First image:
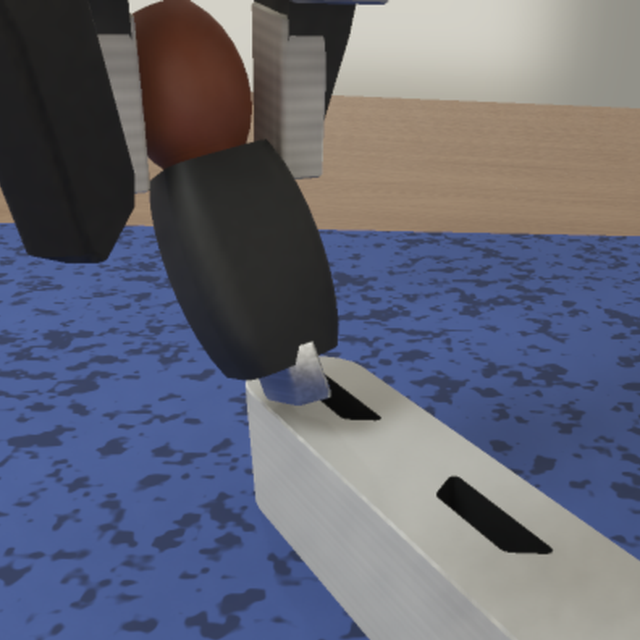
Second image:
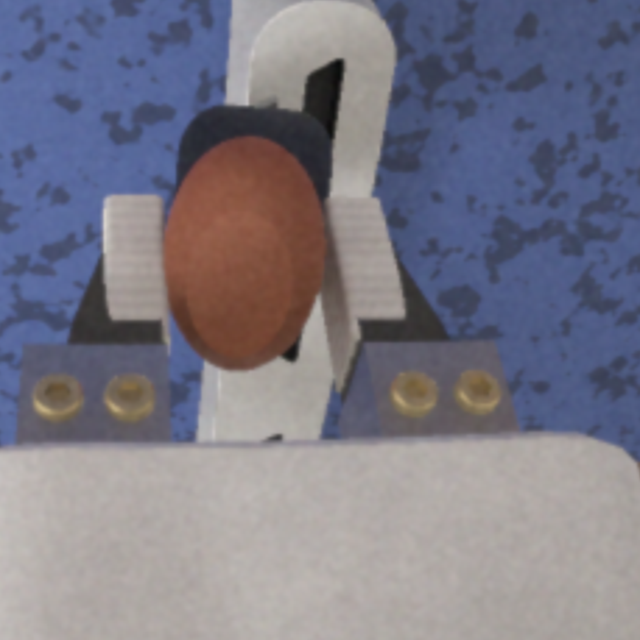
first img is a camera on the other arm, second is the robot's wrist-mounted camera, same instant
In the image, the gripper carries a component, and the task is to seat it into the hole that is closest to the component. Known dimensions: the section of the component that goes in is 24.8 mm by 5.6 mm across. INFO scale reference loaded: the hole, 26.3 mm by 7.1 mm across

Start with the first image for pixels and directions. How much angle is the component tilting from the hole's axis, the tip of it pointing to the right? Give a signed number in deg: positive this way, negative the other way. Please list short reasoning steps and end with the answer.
Tip at (294, 397)
50 mm back along its center line: (193, 124)
If it were straight, that would be at (278, 110)
The difference has a component of 90.8 px to the left
At about 6.19 px/mm, that's 90.8 / 6.19 = 14.7 mm
Its tail end leans asin(14.7 / 50) = 17° that way, so its tip points to the right
Final answer: 17
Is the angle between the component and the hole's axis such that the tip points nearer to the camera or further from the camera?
nearer
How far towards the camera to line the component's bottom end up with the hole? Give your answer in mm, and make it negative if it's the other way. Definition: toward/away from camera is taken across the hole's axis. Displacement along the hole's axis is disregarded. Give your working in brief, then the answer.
The first image: tip at (294, 397), hole at (336, 397)
The second image: tip at (258, 156), hole at (319, 119)
Let g be the gap along the axis, d the offset away from the first image's camera, and s the offset to the right in the first image
s ≈ -8.3 mm
In the first image it looks 0.2 mm out along the axis: 0.91 g + 0.42 d + 0.01 s = 0.2
In the second image it looks 3.0 mm out along the axis: 0.53 g - 0.56 d + 0.63 s = 3.0
Solving: g = 4.9 mm, d = -10.0 mm
Final answer: -10.0
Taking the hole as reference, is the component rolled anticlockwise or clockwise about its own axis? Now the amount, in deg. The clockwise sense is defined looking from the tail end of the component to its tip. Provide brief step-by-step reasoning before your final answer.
Across its tip, its midline runs from (282, 402) to (306, 392)
Matched to the hole, that would run from (282, 402) to (306, 392)
So it's rolled about 0°
Final answer: 0°
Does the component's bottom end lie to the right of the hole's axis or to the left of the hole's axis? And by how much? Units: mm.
8.3 mm left
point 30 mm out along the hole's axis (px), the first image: (332, 251)
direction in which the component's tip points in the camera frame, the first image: [0.29, 0.90, 0.34]
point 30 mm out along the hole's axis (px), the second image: (350, 212)
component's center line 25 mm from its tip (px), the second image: (253, 193)
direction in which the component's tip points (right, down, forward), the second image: [0.17, -0.36, 0.92]
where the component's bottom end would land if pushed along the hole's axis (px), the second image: (255, 142)
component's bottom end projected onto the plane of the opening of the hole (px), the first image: (295, 420)
